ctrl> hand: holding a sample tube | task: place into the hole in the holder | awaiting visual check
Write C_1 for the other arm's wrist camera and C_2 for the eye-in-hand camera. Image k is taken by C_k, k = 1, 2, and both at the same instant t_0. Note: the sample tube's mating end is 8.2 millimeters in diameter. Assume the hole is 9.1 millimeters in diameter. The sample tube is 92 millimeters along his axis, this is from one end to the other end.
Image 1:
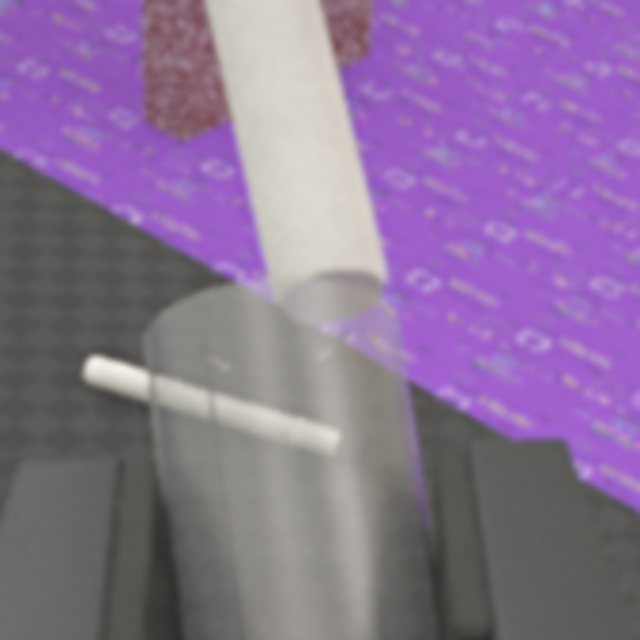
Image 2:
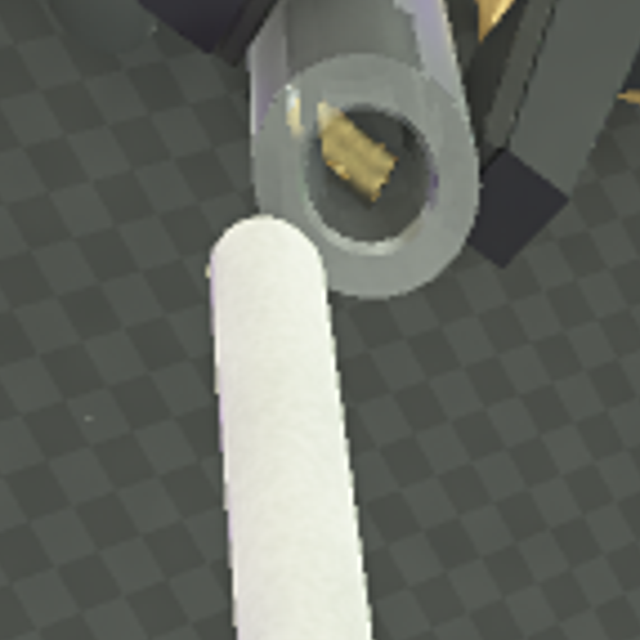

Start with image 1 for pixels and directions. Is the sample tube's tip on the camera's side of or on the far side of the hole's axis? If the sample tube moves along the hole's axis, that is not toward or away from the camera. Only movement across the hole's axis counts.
Far side
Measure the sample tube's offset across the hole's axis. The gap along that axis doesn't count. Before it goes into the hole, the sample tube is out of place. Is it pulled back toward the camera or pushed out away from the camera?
Pushed out
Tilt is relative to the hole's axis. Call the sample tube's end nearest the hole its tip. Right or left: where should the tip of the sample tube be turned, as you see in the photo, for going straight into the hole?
left
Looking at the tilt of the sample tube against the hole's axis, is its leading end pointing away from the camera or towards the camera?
Towards
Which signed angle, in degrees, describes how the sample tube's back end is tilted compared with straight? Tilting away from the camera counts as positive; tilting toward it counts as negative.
+4°
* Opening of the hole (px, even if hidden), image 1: (272, 334)
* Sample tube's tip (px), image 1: (333, 296)
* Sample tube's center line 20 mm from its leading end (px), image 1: (275, 57)
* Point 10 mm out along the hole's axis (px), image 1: (253, 193)
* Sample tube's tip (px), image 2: (266, 268)
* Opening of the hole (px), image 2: (367, 181)
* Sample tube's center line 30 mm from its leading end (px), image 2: (293, 532)
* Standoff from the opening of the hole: 5.5 mm
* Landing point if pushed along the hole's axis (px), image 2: (264, 235)
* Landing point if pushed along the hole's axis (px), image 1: (343, 369)
